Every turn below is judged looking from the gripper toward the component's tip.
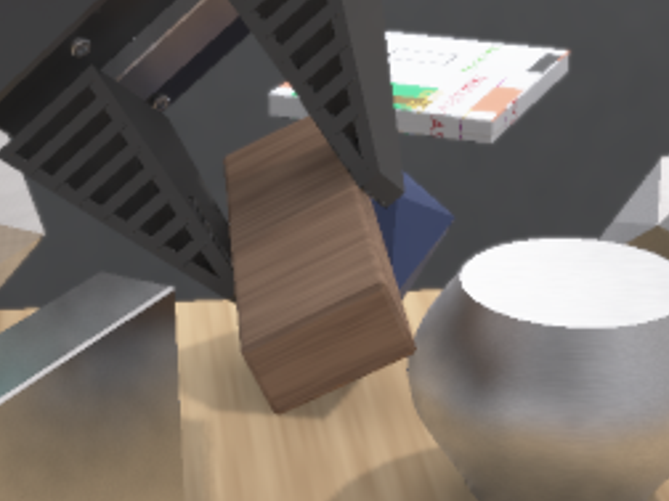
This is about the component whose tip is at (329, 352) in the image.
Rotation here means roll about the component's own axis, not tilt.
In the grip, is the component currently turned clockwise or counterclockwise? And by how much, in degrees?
15 deg counterclockwise
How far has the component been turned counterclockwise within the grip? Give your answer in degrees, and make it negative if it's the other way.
15
